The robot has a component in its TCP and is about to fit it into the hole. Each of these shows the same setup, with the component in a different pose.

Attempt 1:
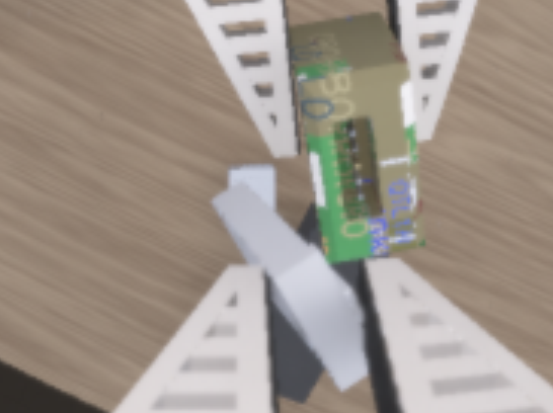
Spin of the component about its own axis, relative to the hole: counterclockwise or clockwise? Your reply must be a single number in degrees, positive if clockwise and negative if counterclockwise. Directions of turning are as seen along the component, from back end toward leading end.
-16.2

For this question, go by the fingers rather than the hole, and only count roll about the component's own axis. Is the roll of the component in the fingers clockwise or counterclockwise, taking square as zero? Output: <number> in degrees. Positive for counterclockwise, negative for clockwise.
25.5

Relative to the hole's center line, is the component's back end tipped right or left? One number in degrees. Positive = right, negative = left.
19.0

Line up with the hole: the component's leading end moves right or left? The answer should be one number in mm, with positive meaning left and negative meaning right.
-17.2

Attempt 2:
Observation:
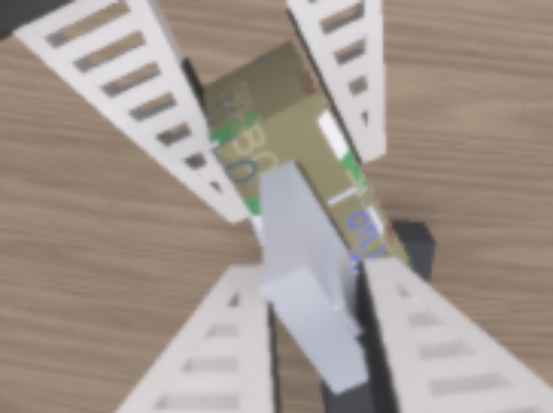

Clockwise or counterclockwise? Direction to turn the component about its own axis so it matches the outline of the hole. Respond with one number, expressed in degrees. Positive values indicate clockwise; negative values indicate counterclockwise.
0.9

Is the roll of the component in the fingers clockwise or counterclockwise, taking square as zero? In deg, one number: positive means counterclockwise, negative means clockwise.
27.5

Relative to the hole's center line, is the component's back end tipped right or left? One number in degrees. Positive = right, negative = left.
-5.1

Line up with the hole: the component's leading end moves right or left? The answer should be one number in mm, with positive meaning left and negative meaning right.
-0.5

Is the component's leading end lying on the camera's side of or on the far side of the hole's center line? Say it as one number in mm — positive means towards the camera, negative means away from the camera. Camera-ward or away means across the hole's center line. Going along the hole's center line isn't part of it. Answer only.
2.6

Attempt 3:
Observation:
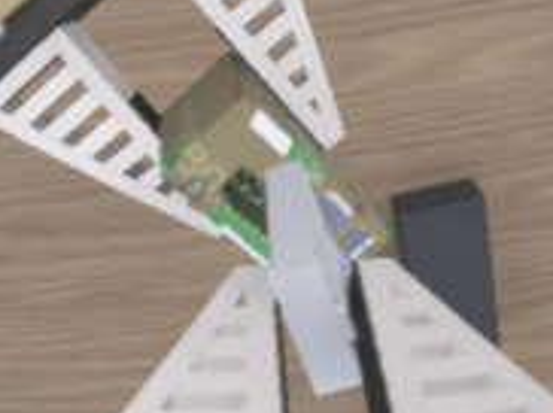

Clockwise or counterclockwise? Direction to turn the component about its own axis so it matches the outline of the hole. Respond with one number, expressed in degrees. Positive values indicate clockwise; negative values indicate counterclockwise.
-24.9

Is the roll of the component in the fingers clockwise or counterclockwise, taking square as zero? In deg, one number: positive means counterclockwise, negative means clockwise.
17.2

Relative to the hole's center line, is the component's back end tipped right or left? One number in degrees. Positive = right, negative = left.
-5.7

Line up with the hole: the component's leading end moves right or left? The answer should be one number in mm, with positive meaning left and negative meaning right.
4.2

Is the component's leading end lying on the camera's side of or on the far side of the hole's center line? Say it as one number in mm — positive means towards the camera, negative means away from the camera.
2.1

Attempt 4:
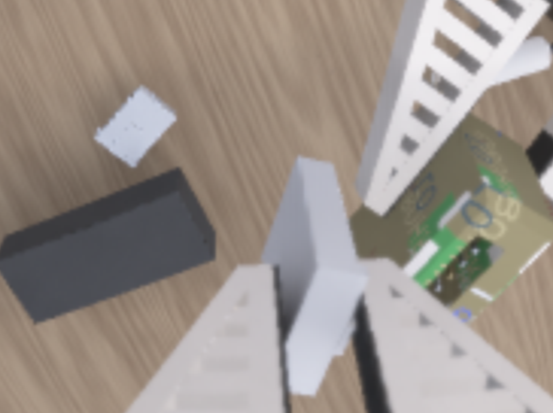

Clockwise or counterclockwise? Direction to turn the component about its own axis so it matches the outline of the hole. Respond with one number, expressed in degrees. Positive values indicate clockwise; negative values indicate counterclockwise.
17.4

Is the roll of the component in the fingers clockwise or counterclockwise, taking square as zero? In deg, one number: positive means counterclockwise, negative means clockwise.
-17.3

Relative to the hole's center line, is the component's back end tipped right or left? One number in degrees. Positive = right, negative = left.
4.0

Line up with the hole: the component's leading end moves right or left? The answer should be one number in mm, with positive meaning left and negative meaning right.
-21.3

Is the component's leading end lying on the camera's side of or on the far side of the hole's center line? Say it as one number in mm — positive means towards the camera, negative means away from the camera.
20.2

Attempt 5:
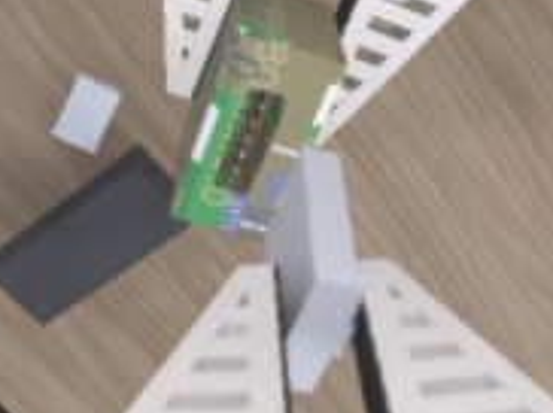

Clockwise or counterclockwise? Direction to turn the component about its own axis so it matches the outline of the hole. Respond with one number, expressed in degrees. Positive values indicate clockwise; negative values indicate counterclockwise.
3.6

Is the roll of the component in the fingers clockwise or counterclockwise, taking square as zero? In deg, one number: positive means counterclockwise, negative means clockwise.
-17.1

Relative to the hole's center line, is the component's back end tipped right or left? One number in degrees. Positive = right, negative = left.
-0.9

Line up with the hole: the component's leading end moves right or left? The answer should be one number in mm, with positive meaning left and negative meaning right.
7.1

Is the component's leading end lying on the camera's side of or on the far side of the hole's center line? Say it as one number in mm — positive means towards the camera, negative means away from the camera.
-2.6

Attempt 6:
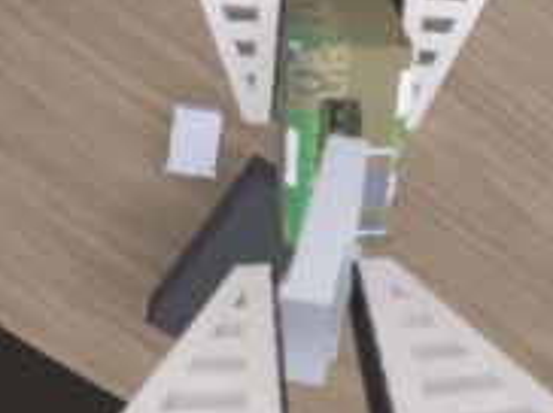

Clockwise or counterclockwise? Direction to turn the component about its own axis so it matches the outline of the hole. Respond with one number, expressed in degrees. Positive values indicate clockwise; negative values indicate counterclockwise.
-0.3

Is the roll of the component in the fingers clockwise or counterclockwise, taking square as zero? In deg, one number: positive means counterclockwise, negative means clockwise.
-0.3

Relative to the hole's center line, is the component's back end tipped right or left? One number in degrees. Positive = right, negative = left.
-18.9

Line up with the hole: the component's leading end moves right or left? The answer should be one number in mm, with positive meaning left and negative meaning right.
0.1

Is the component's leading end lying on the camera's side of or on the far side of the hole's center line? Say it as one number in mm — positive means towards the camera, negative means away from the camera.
0.2

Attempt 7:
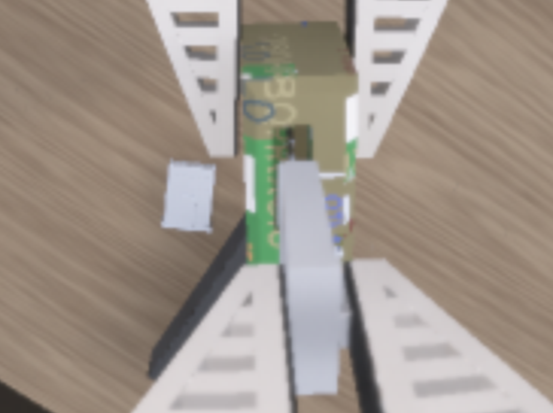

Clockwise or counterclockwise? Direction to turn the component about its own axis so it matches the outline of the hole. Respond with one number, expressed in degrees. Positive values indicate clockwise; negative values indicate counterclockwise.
0.0

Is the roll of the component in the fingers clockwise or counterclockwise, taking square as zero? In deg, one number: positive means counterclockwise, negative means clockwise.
0.0

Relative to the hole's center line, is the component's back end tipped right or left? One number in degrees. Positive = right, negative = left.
0.0

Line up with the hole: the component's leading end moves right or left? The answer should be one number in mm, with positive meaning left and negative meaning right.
0.0

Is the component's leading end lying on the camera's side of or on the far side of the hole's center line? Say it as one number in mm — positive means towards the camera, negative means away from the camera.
0.0

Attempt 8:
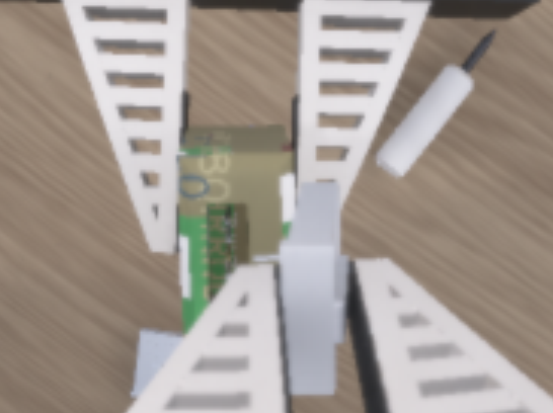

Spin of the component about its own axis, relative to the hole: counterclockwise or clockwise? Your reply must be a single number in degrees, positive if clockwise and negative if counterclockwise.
-0.8

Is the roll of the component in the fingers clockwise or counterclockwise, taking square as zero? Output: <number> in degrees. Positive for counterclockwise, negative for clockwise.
0.3

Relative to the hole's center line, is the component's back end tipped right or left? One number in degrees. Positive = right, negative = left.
-9.3

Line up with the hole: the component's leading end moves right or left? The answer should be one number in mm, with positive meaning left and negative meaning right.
14.1

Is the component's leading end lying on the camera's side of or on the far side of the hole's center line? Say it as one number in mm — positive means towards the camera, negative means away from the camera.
2.8
